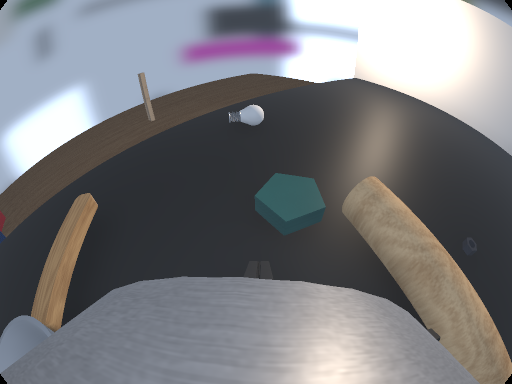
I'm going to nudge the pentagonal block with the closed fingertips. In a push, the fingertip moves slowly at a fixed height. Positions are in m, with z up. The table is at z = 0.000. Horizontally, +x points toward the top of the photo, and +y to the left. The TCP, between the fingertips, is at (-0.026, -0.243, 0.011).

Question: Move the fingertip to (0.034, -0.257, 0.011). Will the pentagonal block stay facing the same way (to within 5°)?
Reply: No

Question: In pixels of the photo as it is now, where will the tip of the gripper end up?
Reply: (276, 198)

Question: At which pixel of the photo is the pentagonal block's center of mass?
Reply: (290, 201)

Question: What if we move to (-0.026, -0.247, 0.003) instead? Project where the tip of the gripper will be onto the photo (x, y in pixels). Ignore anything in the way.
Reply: (266, 273)
